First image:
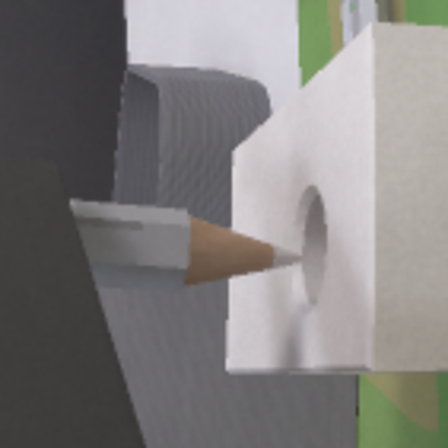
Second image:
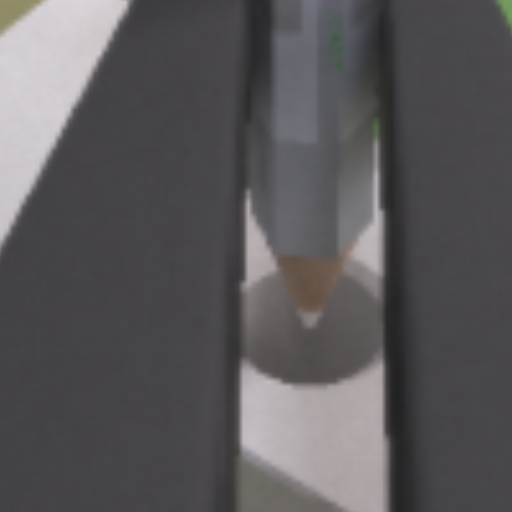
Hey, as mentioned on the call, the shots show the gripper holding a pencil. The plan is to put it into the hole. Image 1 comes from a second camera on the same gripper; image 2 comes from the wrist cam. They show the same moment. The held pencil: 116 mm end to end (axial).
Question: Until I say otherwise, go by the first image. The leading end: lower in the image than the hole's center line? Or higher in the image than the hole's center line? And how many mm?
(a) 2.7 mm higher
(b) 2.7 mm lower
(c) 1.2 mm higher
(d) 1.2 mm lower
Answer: d
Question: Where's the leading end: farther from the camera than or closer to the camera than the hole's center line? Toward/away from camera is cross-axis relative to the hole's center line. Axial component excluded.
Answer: Closer
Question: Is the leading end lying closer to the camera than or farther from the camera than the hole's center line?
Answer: Closer
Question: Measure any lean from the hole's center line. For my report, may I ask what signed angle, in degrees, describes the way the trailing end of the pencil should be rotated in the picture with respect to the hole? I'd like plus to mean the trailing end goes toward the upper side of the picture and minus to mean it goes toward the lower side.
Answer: -1.7°
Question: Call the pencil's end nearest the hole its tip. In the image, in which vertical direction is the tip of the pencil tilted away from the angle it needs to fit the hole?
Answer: Down
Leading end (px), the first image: (300, 258)
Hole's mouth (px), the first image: (308, 249)
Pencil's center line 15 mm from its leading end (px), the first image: (181, 251)
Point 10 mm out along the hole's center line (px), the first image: (231, 247)
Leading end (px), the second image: (309, 323)
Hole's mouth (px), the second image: (308, 317)
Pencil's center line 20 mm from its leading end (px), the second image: (311, 175)
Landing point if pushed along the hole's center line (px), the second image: (309, 332)
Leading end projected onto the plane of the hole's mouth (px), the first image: (310, 259)
